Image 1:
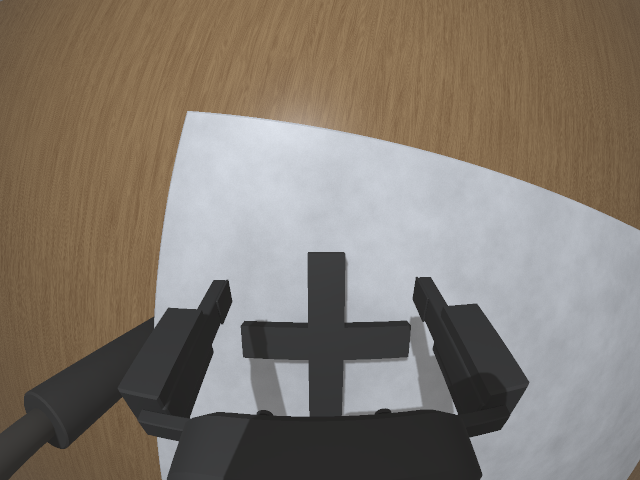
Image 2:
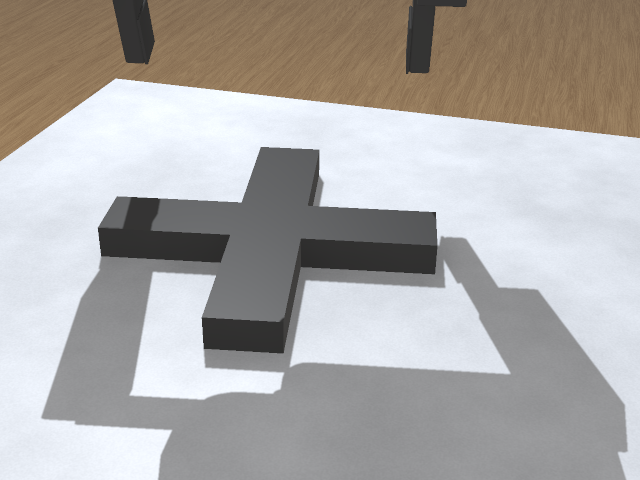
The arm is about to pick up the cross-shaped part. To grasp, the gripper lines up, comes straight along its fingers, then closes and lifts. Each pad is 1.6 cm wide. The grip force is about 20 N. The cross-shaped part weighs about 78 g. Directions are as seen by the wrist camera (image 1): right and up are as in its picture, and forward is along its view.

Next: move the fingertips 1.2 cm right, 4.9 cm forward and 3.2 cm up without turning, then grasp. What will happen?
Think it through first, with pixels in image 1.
Open fingertips: (264, 236) and (409, 234)
Their height above the table: 1.1 cm
Way in: clear.
Between the pads: nothing. They close 0.3 cm to the side of it.
Answer: The fingers miss it, and close on air.
